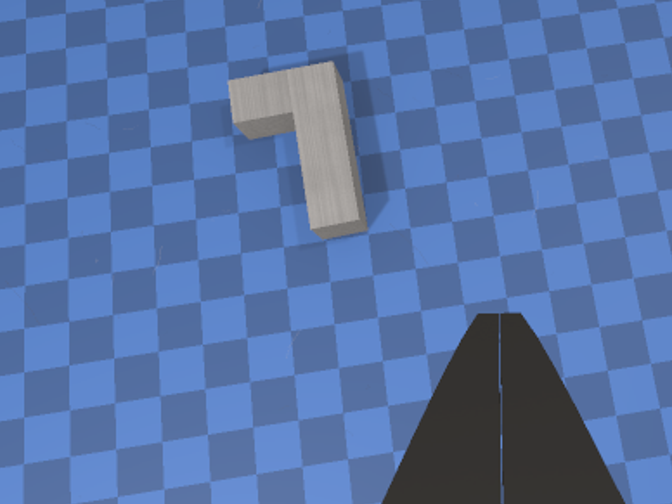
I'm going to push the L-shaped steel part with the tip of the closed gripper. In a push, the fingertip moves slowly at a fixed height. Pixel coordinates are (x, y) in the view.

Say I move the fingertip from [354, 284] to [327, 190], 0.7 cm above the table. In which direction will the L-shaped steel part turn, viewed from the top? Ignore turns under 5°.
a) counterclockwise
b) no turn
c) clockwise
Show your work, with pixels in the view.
In the view, it goes mostly up.
The center of mass is at [311, 138].
The push's line passes through the center of mass.
Pushing up, through the center of mass, slides it with almost no turn.
Answer: b
